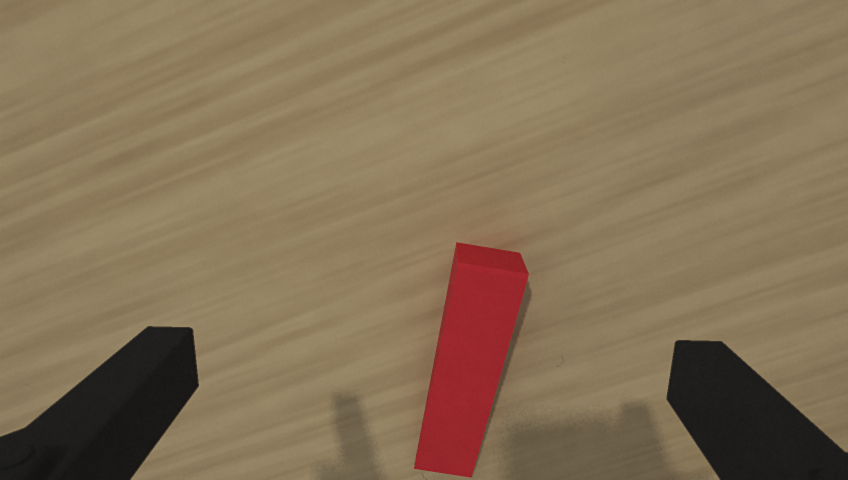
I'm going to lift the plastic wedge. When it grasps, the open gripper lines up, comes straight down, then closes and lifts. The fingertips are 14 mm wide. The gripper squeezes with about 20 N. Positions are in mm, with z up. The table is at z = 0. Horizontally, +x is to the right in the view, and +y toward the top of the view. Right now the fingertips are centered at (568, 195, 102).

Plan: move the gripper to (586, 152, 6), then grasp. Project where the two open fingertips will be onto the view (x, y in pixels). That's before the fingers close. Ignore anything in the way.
(356, 339) and (610, 345)

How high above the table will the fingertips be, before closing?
6 mm

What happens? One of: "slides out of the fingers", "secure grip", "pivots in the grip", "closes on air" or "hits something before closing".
secure grip
